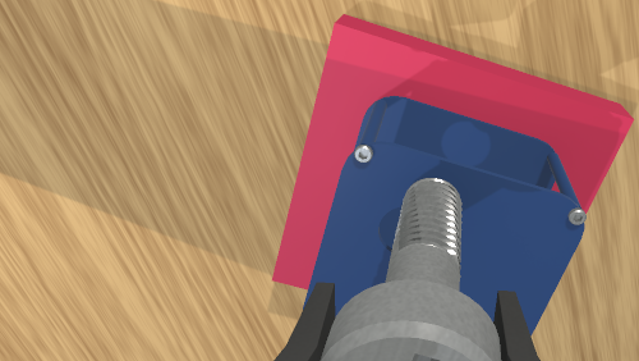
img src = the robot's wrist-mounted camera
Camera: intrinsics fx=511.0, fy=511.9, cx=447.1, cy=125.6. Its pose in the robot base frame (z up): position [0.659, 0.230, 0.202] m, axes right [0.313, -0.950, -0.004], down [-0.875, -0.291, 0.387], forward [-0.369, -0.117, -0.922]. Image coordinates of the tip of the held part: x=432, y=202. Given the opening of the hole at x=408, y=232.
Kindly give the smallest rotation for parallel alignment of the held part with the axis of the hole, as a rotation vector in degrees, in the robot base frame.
[2, 0, 0]

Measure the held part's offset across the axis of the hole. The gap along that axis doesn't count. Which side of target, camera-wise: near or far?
Near.

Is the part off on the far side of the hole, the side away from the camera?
No

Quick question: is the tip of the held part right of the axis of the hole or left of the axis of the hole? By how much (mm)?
Right, 7.3 mm

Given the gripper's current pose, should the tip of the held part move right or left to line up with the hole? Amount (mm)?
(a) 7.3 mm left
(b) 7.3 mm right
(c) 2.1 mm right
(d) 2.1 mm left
a

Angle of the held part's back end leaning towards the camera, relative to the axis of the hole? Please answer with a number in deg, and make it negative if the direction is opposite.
1

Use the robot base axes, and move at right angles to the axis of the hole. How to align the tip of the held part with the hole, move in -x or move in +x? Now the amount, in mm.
-x, 15.5 mm

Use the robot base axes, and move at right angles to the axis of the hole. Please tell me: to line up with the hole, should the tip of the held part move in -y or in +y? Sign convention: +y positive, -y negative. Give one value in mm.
4.1

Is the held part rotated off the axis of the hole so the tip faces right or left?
Right

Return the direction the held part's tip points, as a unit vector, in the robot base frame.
[-0.01, -0.04, -1.00]

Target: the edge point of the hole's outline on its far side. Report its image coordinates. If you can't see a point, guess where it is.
x=406, y=256

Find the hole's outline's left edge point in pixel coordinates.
x=378, y=229

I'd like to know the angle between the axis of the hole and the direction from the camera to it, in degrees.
35°

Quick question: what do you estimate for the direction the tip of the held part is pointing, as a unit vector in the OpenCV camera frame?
[0.04, -0.37, 0.93]

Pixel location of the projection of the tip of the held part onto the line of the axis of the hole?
x=408, y=235

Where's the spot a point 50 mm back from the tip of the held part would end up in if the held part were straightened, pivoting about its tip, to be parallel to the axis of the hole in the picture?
x=426, y=308

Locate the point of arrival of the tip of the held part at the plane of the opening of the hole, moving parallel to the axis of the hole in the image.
x=432, y=199
